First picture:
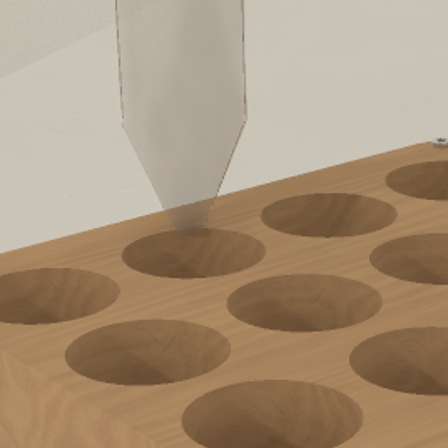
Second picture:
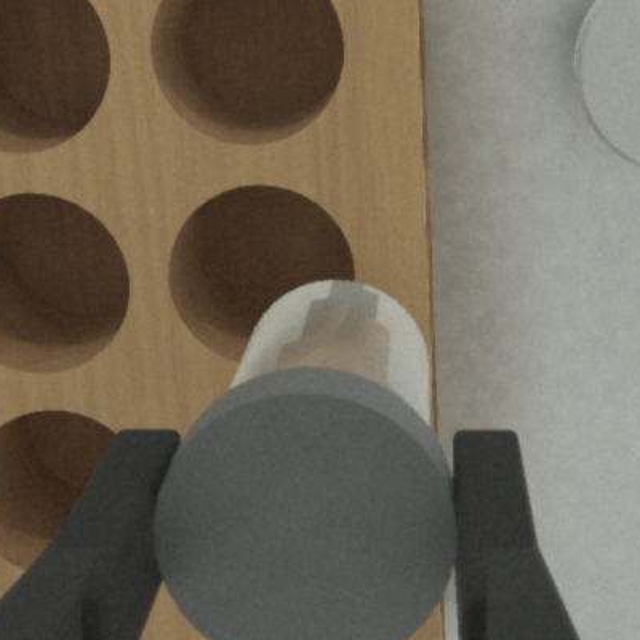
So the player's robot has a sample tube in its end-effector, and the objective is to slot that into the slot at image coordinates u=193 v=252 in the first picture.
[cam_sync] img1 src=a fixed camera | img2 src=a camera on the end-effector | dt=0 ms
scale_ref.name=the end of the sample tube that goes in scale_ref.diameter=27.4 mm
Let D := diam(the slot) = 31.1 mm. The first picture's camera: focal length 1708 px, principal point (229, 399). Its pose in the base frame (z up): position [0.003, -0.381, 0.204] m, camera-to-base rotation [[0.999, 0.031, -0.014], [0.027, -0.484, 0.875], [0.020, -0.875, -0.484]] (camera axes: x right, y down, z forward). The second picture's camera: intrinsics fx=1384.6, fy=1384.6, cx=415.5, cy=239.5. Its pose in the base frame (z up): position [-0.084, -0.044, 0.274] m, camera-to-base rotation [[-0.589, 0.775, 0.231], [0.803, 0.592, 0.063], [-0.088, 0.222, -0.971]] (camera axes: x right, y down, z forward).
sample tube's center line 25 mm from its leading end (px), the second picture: (337, 369)
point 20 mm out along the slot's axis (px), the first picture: (190, 162)
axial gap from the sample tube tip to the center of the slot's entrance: 0.2 mm
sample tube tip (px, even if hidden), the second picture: (345, 322)
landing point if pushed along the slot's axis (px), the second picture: (346, 322)

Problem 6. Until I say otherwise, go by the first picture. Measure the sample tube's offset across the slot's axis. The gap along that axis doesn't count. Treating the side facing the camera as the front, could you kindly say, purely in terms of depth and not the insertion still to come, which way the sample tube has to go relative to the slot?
Toward the front

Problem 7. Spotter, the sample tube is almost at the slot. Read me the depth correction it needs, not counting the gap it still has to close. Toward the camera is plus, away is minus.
+15.9 mm
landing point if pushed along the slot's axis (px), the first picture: (188, 228)
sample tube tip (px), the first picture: (188, 227)
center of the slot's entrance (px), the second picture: (261, 276)
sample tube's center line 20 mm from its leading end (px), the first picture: (185, 140)

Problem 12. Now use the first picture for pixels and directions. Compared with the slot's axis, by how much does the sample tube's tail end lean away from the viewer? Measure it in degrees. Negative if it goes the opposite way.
0
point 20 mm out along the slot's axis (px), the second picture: (246, 309)

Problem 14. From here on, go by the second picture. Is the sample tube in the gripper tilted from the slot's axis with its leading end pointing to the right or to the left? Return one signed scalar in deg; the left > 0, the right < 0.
0
